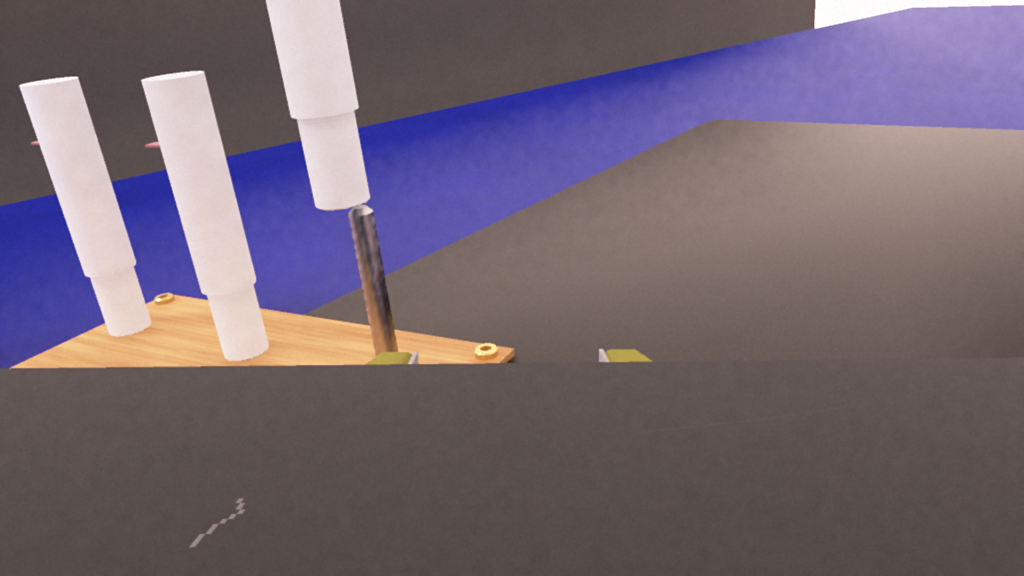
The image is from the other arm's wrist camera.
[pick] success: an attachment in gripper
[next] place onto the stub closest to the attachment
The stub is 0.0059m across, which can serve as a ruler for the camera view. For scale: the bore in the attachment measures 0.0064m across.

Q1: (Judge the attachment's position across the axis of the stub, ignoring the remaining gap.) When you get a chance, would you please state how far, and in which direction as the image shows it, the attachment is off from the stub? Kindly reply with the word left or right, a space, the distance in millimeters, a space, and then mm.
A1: left 3.6 mm
